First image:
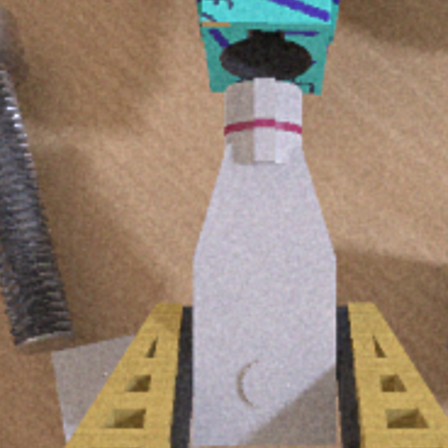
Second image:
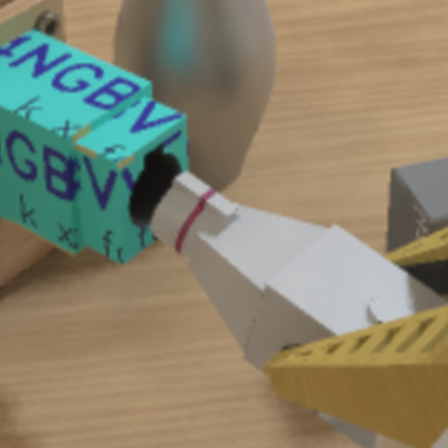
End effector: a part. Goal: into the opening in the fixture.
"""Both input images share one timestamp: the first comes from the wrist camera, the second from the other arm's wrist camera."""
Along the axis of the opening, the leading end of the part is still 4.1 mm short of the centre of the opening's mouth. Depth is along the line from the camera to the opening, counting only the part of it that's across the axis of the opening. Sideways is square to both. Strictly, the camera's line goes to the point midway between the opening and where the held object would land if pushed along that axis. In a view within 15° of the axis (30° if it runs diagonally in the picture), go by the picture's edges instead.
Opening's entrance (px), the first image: [266, 60]
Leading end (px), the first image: [263, 89]
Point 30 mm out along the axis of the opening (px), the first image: [261, 249]
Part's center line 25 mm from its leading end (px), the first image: [263, 252]
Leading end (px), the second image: [171, 205]
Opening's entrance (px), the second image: [155, 190]
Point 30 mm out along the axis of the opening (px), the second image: [289, 257]
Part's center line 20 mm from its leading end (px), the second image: [259, 269]
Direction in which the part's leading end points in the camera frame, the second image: [-0.78, -0.50, 0.39]
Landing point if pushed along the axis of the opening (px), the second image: [154, 197]
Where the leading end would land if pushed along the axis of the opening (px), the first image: [263, 64]
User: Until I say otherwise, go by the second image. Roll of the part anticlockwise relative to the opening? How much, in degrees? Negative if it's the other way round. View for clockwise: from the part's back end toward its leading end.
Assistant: -2.0
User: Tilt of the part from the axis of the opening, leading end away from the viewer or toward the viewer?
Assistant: Toward
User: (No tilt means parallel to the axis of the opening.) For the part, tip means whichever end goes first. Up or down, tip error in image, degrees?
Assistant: Up 8.5°
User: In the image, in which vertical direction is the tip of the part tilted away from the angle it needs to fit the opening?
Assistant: Up
